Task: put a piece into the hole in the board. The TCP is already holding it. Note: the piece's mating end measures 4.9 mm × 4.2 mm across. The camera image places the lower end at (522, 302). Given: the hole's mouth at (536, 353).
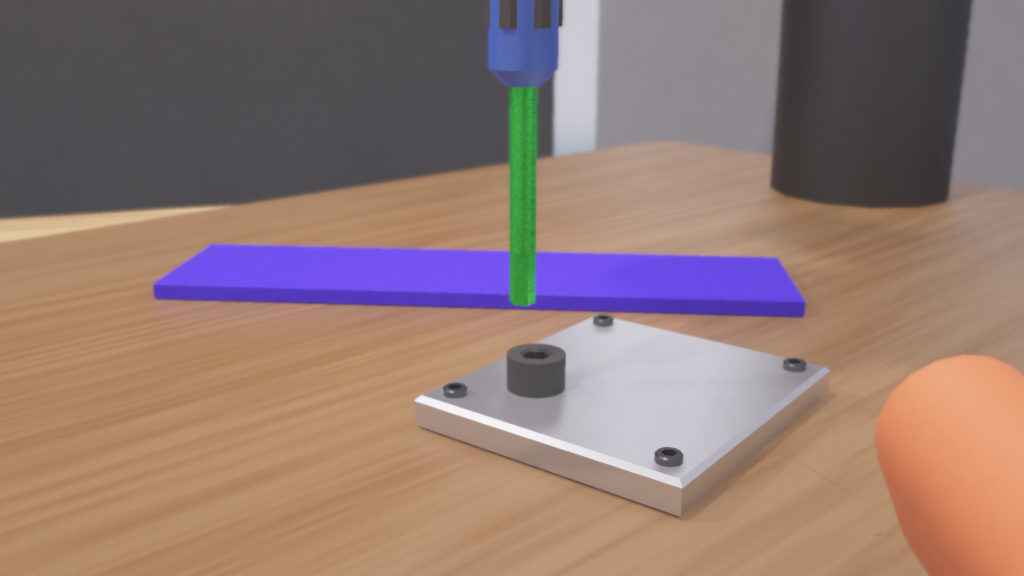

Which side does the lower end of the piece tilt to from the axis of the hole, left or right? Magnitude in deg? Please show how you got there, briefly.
Lower end at (522, 302)
50 mm back along its center line: (523, 26)
If it were straight, that would be at (523, 26)
The difference has a component of 0.0 px left
At about 5.8 px/mm, that's 0.0 / 5.8 = 0.0 mm
Its tail end leans asin(0.0 / 50) = 0° that way
So: 0°
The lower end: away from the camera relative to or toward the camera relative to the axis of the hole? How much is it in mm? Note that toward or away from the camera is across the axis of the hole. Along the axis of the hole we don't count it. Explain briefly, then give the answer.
Lower end at (522, 302), hole at (536, 353)
Gap along the axis ≈ 10.8 mm
Pushed straight in, it lands at (522, 356)
Its miss has a component of 3.4 px toward the camera
Scale that way ≈ 1.86 px/mm
Offset = 3.4 / 1.86 = 1.8 mm
So: toward, 1.8 mm
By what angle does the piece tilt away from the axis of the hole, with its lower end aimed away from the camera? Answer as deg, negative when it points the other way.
0
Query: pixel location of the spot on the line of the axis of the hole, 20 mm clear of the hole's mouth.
(537, 252)
